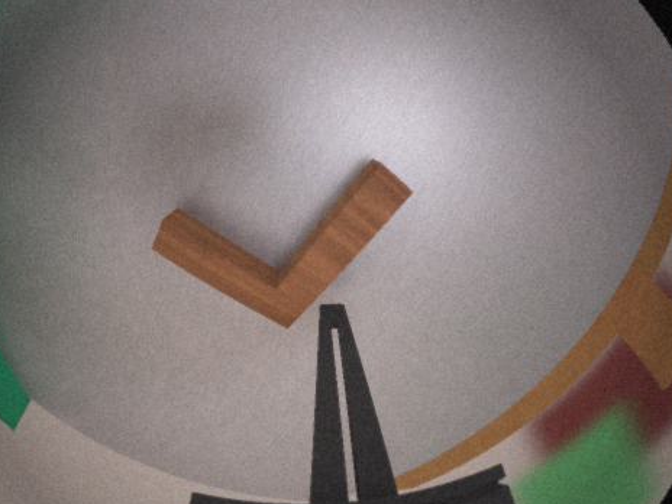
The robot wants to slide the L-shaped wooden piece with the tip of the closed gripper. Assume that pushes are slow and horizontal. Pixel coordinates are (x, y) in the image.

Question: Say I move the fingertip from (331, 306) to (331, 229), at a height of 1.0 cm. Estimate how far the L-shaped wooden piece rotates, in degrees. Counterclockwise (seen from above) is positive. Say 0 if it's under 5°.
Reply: 20
